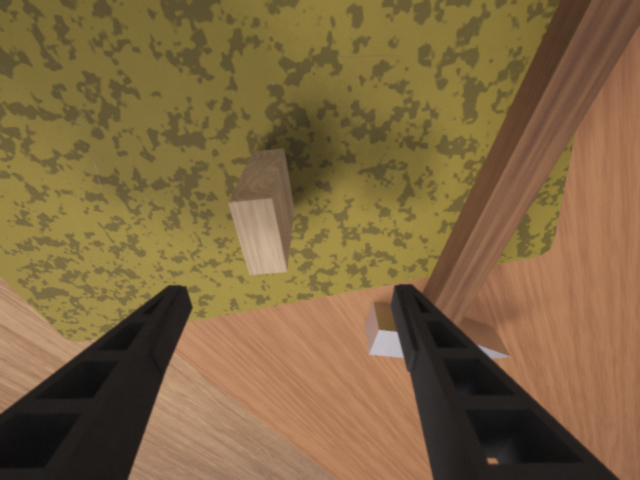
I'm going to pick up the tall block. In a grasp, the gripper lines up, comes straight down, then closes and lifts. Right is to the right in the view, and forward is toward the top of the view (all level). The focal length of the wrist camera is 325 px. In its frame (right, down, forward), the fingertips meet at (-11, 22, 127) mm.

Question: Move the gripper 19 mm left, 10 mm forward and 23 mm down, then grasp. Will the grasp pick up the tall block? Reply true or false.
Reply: false

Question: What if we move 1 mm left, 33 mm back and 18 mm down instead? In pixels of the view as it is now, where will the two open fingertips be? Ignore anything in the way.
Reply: (215, 318) and (375, 317)

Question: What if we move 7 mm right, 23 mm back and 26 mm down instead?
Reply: (231, 293) and (390, 292)

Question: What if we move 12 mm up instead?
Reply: (179, 319) and (398, 318)

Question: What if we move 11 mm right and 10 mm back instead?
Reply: (222, 314) and (415, 313)

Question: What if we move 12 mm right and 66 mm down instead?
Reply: (249, 212) and (391, 212)

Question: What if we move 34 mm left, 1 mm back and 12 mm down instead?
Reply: (118, 279) and (306, 278)

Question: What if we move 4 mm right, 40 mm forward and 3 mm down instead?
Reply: (177, 200) and (418, 200)

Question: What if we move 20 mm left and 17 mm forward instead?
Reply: (124, 263) and (342, 262)
